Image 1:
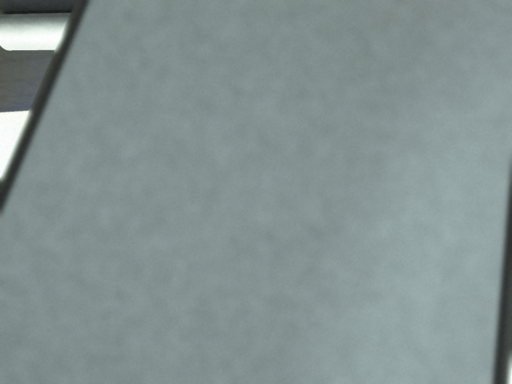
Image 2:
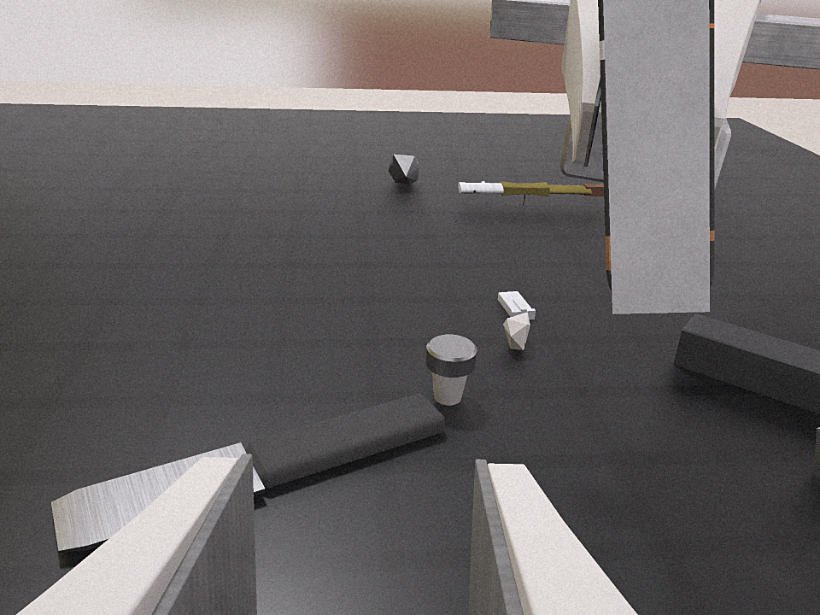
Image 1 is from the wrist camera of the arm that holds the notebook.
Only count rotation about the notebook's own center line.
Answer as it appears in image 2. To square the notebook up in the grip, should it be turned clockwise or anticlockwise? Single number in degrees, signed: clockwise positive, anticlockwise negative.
12

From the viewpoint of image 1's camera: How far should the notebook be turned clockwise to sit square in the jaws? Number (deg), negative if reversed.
-12

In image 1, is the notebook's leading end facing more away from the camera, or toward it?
Away
